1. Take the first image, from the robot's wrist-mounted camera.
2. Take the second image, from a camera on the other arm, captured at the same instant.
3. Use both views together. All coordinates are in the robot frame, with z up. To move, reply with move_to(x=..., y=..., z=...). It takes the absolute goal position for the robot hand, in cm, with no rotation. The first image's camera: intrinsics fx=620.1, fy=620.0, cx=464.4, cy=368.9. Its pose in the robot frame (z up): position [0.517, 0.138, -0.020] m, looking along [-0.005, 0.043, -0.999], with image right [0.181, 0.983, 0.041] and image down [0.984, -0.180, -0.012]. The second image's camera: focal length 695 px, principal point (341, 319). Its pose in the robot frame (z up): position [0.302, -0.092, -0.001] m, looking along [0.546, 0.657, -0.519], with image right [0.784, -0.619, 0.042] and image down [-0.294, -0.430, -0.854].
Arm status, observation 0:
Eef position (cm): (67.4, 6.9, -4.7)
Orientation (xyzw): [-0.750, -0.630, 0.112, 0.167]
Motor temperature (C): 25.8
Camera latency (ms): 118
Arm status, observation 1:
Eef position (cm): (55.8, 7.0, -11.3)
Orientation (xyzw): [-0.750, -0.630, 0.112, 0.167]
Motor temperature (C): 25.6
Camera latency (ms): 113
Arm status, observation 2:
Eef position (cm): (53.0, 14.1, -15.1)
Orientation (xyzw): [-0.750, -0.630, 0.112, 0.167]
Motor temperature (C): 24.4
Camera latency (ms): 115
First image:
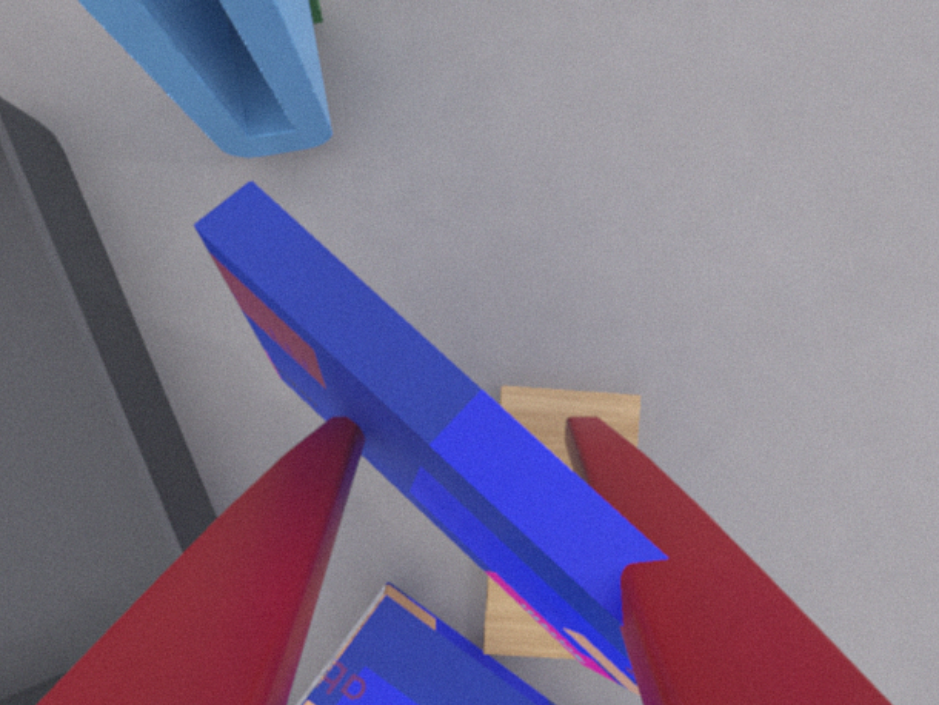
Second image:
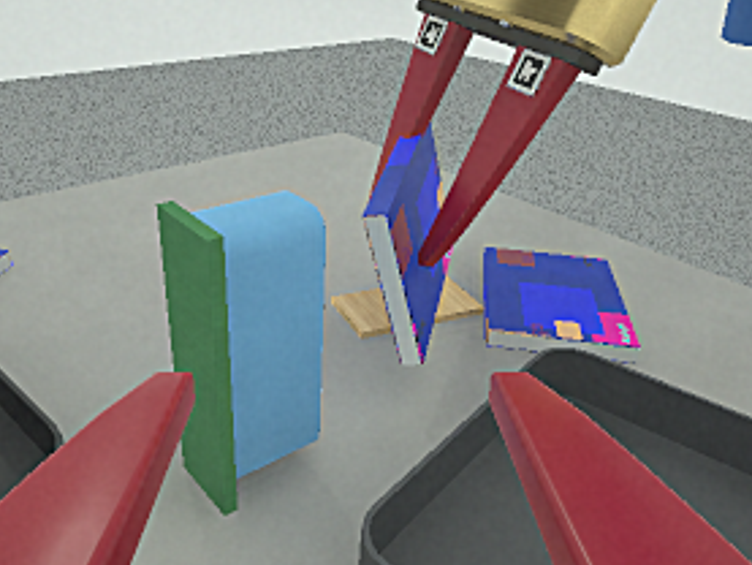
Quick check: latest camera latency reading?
115 ms
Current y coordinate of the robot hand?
14.1
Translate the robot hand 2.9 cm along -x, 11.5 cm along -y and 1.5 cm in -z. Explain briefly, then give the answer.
Now at (53.0, 14.1, -15.1)
Move by (-2.9, -11.5, -1.5)
x: 53.0 - 2.9 = 50.1
y: 14.1 - 11.5 = 2.6
z: -15.1 - 1.5 = -16.6
Final answer: move_to(x=50.1, y=2.6, z=-16.6)
